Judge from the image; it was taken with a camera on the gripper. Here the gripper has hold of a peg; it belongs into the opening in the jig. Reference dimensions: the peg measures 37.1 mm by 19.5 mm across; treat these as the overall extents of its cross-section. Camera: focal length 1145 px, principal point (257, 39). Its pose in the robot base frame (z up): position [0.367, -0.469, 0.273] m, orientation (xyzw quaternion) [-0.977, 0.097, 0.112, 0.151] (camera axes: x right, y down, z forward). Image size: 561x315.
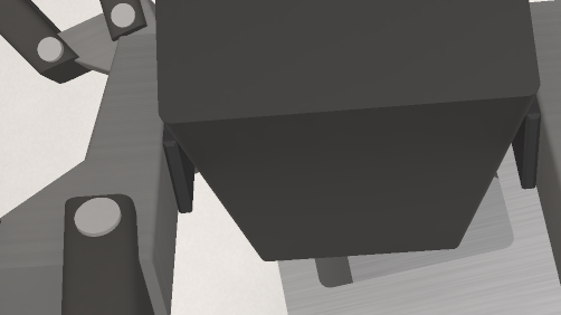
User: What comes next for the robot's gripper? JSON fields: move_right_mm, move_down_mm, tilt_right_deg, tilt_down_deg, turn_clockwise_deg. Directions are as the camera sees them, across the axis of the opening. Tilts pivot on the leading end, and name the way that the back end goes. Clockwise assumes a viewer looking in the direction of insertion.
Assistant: {"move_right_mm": 7.4, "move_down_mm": 0.5, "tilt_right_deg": -9, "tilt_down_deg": 2, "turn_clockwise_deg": -8}

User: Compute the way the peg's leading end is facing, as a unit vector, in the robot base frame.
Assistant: [-0.16, -0.01, -0.99]

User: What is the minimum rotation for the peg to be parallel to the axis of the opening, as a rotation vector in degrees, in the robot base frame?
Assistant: [0, -9, 0]

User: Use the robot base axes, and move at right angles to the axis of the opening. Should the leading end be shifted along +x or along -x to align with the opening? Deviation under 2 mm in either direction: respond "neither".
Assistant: +x

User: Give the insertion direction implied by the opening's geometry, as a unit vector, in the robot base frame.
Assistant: [0.00, 0.00, -1.00]

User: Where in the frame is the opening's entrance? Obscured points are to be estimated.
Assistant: (404, 214)

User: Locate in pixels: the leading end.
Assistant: (355, 203)

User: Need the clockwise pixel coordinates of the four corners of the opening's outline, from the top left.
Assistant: (299, 185), (488, 139), (516, 246), (321, 290)

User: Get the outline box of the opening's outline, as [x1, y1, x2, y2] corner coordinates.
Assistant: [299, 139, 516, 290]

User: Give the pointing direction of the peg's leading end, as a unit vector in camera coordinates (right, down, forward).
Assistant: [0.10, 0.31, 0.95]

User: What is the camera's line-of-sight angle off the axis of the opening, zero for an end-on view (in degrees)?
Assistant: 10°

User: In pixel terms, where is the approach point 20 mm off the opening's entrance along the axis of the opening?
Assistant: (390, 200)

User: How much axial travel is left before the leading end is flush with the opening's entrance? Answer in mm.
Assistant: Hard to tell when looking along the axis: probably 0 to 23 mm. A side view would help.

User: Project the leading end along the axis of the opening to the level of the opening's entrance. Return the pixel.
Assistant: (367, 213)

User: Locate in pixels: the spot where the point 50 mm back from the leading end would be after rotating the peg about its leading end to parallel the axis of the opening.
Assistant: (298, 155)

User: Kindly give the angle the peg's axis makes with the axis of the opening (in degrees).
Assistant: 9°
